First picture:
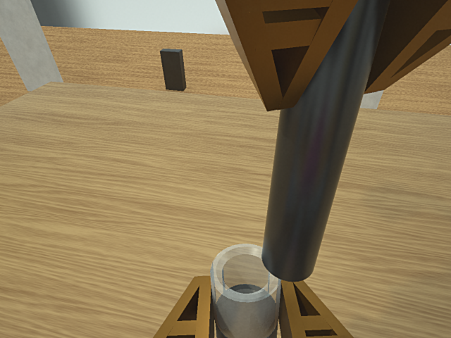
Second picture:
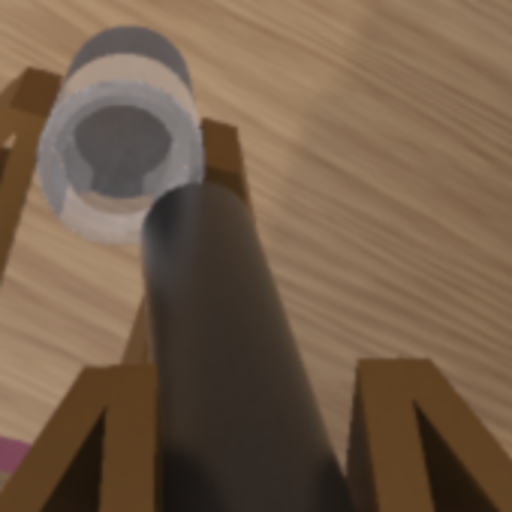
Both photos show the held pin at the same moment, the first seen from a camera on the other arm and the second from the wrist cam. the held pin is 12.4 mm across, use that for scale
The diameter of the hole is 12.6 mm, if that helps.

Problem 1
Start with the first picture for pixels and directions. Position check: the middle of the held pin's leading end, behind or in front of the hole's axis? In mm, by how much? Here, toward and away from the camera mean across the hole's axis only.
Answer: In front, 1.9 mm
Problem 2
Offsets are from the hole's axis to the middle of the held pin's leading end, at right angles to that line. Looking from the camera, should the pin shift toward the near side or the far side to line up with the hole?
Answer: Far side
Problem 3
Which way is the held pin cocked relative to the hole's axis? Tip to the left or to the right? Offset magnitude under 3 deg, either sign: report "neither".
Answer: Left
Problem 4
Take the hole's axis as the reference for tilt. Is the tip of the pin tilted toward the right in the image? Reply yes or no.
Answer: no
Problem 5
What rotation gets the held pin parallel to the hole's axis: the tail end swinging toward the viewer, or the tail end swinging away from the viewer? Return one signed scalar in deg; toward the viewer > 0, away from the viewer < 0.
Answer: -2
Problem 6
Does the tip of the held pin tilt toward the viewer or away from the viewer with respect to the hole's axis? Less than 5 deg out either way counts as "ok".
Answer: ok
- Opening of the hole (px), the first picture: (245, 268)
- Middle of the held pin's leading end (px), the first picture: (287, 258)
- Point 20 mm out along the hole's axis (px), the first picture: (244, 205)
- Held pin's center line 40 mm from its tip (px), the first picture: (321, 89)
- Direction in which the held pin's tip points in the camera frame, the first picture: [-0.03, 0.87, 0.50]
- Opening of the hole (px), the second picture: (120, 163)
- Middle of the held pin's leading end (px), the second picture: (197, 238)
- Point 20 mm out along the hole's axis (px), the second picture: (114, 221)
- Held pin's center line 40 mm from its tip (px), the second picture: (247, 467)
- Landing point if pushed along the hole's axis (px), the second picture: (195, 218)
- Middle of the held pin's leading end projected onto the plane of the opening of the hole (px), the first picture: (285, 278)
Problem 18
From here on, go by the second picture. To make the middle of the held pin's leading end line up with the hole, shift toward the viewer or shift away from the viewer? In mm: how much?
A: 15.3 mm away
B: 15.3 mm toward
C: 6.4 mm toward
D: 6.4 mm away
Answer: C
